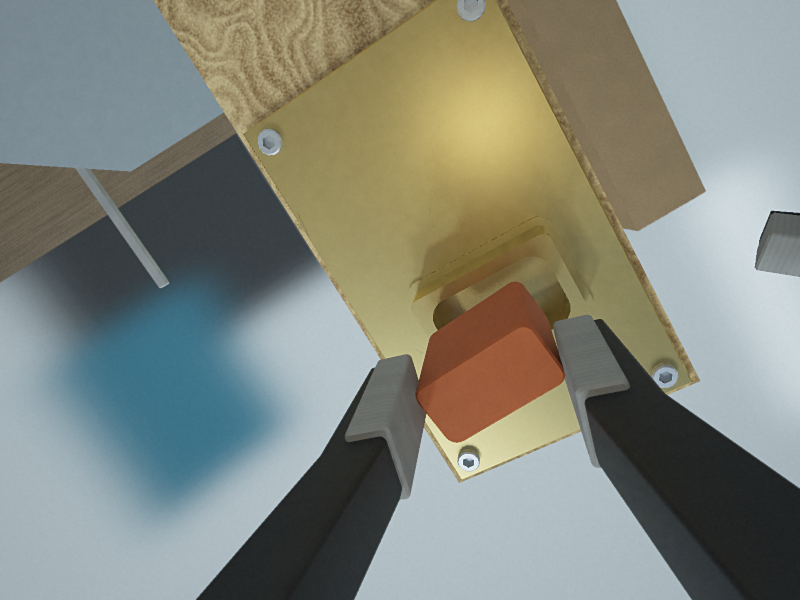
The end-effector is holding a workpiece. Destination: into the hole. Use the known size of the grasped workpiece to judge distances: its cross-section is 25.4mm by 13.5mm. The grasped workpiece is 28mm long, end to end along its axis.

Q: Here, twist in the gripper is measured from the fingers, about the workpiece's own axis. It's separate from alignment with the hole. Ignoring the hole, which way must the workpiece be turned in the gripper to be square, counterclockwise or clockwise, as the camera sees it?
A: It must be turned clockwise in the gripper.
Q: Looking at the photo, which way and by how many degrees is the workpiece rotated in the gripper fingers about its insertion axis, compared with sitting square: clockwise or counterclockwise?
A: counterclockwise, 21°
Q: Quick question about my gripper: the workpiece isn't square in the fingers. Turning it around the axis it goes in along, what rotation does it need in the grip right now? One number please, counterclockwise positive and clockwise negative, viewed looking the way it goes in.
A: -21°
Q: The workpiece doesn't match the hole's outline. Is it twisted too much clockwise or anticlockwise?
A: anticlockwise
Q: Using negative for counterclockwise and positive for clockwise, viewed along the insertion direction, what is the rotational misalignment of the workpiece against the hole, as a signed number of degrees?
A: -7°
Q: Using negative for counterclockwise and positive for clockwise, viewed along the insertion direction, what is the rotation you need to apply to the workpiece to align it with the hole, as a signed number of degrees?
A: +7°
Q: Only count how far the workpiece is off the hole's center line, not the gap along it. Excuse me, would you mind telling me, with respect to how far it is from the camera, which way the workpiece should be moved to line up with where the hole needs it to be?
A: Nearer the camera
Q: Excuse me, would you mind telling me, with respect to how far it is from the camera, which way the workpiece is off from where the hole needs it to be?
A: Too far from the camera
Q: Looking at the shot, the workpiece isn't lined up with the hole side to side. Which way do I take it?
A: Right
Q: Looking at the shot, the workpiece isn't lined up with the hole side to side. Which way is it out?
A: Left
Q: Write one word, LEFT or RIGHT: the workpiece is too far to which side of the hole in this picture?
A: LEFT
